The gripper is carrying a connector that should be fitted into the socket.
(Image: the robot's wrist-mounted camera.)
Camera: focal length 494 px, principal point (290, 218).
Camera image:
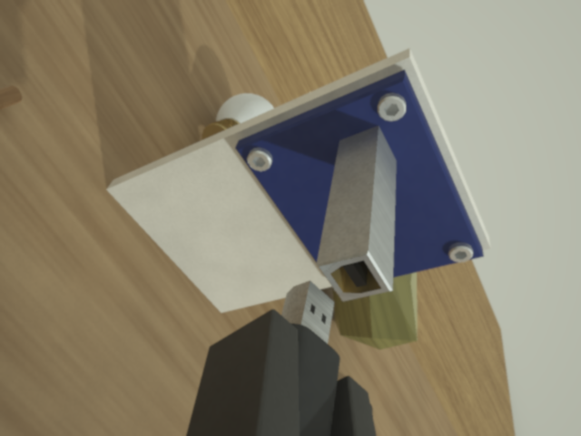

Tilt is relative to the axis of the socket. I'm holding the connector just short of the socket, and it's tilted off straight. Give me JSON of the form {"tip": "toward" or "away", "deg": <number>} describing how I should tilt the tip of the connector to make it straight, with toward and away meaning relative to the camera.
{"tip": "away", "deg": 4}
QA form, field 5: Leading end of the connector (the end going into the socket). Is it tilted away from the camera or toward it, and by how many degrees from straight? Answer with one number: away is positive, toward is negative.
-4°
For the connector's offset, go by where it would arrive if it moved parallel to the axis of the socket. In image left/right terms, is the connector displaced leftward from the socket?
Yes
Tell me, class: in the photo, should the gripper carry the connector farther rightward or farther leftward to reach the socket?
It should carry it farther rightward.
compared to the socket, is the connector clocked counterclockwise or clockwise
counterclockwise
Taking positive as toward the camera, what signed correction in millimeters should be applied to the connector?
+5.7 mm
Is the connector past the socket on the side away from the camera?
Yes
